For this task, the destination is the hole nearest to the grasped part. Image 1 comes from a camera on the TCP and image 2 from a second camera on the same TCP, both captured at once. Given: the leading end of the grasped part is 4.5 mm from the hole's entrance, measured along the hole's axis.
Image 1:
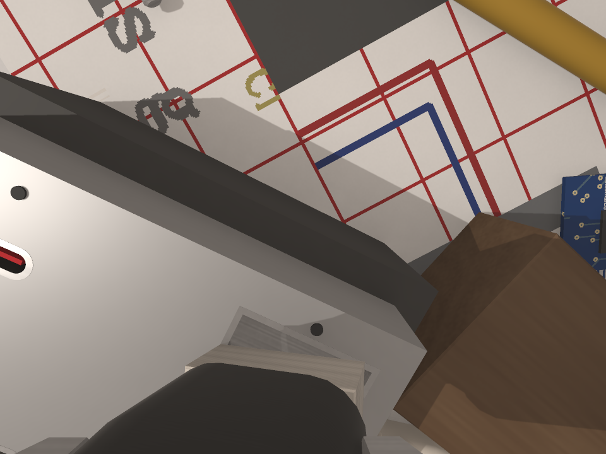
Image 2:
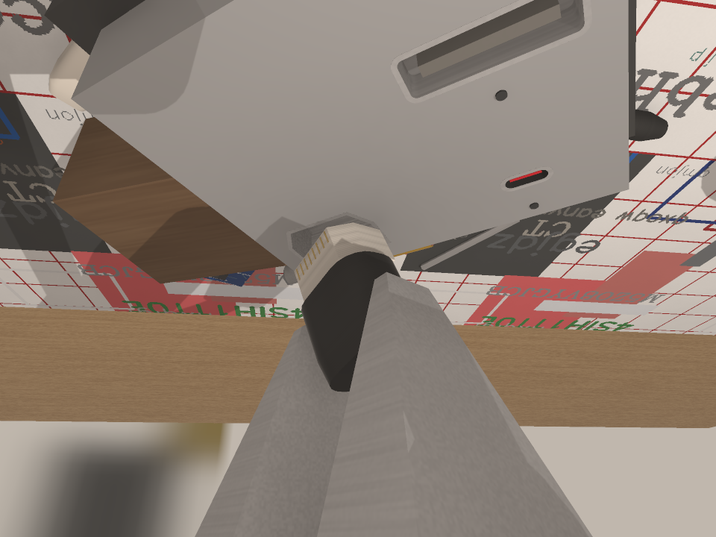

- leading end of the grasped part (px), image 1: [287, 399]
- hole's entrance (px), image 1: [288, 382]
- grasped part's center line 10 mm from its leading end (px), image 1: [264, 433]
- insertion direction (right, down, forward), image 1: [-0.04, -0.18, 0.98]
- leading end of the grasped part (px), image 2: [333, 254]
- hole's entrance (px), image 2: [333, 239]
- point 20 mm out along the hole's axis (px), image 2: [332, 311]
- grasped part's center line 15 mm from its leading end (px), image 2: [352, 301]
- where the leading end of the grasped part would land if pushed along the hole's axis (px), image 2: [333, 239]
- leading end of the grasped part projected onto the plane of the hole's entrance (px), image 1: [288, 382]
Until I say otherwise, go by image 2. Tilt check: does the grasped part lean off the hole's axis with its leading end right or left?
left
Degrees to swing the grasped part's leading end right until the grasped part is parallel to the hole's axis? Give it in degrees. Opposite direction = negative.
+18
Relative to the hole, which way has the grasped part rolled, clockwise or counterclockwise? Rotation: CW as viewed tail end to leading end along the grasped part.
counterclockwise
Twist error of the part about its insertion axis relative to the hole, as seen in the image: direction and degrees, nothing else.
counterclockwise 26°
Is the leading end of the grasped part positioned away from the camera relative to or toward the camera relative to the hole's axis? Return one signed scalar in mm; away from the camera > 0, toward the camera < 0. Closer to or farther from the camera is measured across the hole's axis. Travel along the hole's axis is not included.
0
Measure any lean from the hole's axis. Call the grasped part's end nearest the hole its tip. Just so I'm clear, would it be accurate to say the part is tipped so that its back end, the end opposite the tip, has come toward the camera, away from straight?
Yes
